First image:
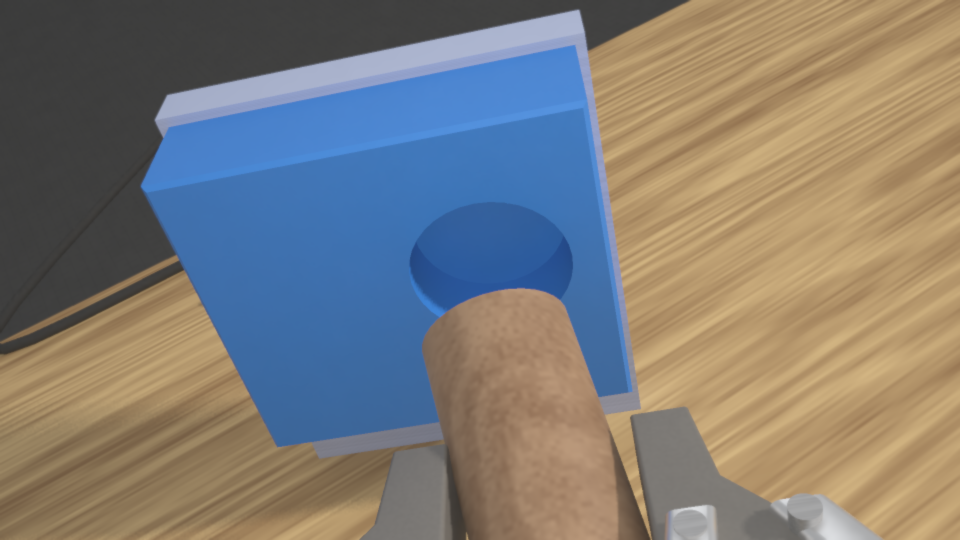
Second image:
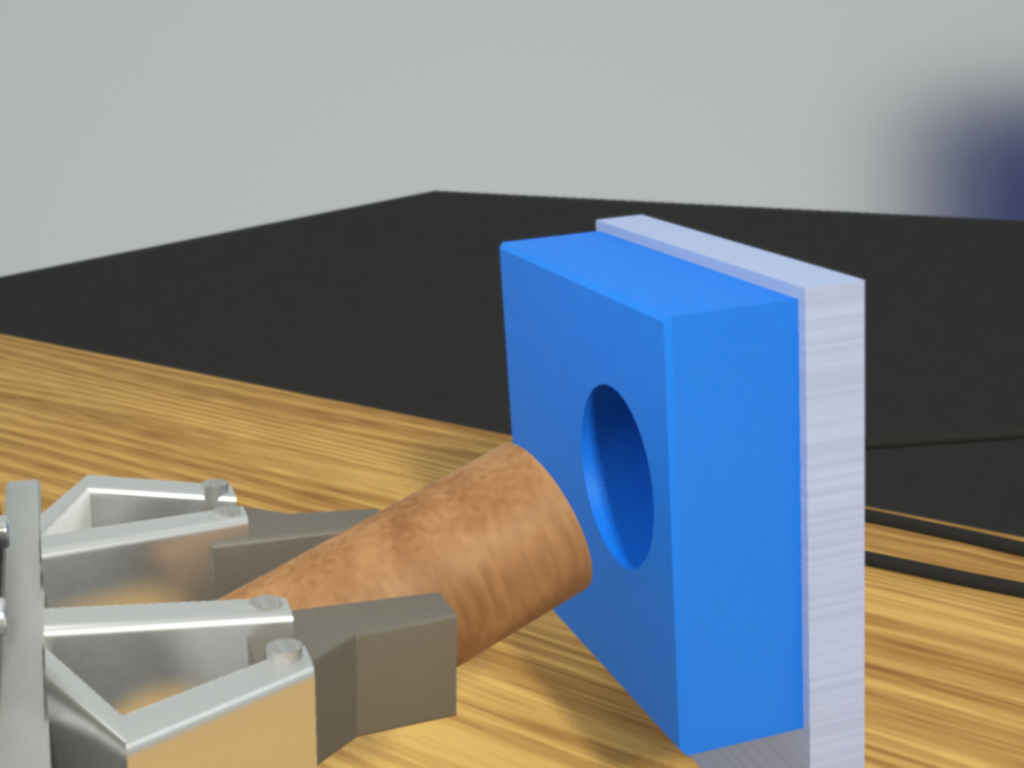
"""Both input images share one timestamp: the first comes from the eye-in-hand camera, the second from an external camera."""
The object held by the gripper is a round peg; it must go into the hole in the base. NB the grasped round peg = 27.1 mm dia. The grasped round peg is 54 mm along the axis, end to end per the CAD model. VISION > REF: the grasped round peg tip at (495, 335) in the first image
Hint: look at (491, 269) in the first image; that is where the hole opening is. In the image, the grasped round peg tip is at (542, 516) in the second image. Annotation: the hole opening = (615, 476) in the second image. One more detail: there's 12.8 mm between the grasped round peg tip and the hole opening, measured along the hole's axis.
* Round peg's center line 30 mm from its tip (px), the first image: (541, 486)
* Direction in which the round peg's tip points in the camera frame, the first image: [-0.23, -0.77, 0.59]
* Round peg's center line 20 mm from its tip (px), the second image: (439, 576)
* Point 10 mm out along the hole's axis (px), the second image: (558, 486)
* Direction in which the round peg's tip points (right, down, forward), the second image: [0.82, -0.43, 0.36]
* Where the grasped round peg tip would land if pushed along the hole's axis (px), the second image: (615, 503)
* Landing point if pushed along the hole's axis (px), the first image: (493, 289)
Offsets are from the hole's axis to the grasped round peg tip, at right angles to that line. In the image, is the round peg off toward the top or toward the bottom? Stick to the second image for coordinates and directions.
Bottom
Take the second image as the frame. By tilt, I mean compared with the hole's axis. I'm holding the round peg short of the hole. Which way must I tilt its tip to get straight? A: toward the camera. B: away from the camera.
A
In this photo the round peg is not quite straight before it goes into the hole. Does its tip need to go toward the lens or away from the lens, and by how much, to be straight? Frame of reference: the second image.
Toward the lens, 4°
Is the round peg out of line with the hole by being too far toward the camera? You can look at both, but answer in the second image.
No
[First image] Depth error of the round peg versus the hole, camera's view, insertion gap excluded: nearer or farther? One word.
farther
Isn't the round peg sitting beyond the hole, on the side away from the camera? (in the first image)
Yes
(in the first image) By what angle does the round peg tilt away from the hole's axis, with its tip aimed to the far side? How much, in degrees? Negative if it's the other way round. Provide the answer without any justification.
-14
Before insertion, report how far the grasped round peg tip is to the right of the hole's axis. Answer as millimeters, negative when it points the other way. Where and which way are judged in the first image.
0.3
